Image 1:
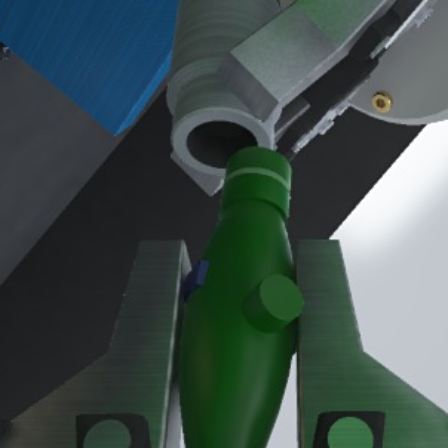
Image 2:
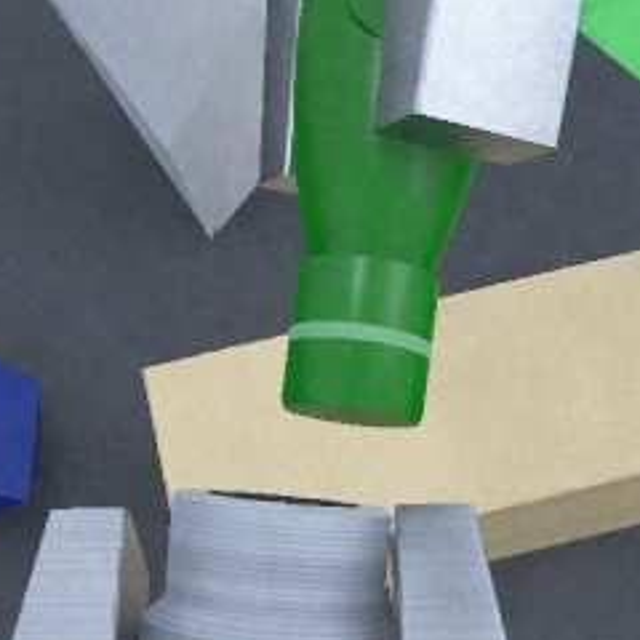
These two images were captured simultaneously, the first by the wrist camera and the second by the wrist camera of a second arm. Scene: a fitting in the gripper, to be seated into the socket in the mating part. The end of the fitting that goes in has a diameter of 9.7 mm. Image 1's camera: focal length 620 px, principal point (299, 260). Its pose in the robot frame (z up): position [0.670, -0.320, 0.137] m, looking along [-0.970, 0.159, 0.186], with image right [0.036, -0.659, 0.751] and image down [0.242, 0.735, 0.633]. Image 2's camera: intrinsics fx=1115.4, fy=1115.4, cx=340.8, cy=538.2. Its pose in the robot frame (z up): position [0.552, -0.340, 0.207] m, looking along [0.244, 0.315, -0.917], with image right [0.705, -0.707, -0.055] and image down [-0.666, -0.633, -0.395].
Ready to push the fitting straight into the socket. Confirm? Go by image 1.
Not yet. Tilt the fitting's tail end 4° to the right and 4° further from the camera, pivoting on its leading end. Shift the fitting 5.7 mm to the left and 2.4 mm further from the camera. Then guide it straight in.
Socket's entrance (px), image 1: (222, 145)
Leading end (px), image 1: (259, 169)
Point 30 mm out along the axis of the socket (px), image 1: (211, 319)
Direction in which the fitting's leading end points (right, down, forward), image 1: [0.05, -0.82, 0.58]
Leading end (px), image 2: (350, 416)
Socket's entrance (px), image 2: (283, 499)
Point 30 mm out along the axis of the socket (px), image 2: (322, 75)
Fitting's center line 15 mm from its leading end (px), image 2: (378, 199)
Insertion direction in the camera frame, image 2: [-0.09, 0.99, 0.08]
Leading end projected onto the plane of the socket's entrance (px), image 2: (342, 507)
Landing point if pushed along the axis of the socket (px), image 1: (260, 137)
